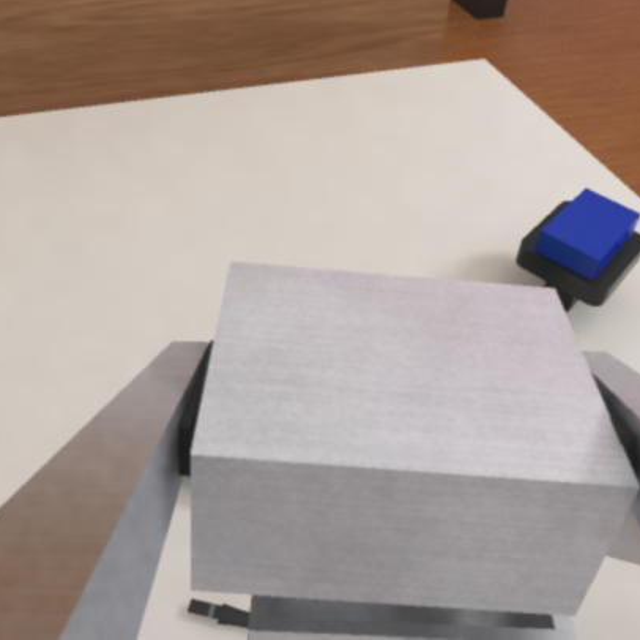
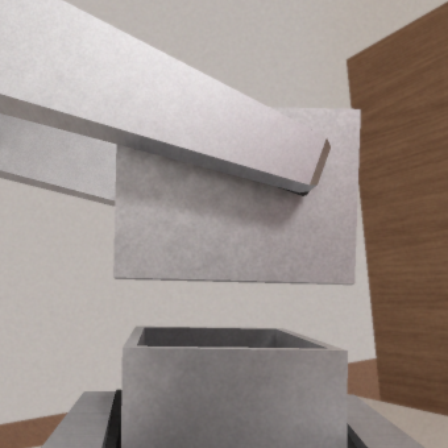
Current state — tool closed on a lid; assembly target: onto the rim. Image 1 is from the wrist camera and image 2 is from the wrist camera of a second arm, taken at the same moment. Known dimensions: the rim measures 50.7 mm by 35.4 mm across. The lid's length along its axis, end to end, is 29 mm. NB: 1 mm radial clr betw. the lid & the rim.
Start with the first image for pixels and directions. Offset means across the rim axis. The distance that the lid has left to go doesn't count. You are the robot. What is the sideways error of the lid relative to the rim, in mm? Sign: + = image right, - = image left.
-5.7 mm
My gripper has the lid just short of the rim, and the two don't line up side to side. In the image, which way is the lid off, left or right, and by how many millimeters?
Left, 5.7 mm
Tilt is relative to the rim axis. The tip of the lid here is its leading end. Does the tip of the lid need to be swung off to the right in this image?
Yes.
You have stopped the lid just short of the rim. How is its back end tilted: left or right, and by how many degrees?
Right, 2.1°
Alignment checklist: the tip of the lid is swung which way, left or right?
left
